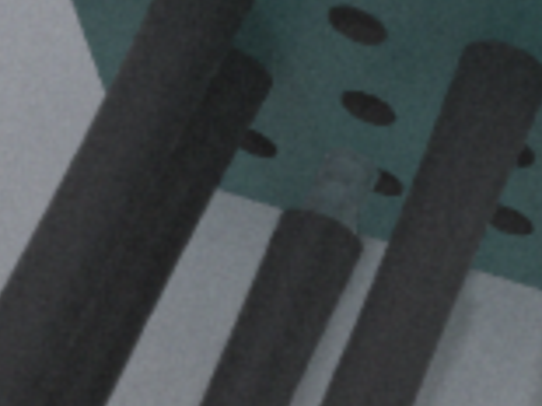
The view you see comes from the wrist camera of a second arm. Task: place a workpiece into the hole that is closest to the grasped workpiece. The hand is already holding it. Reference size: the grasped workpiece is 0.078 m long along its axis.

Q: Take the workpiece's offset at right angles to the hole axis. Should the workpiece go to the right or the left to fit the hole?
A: It should go to the left.
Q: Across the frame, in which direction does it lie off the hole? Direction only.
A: right
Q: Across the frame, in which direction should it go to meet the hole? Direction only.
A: left
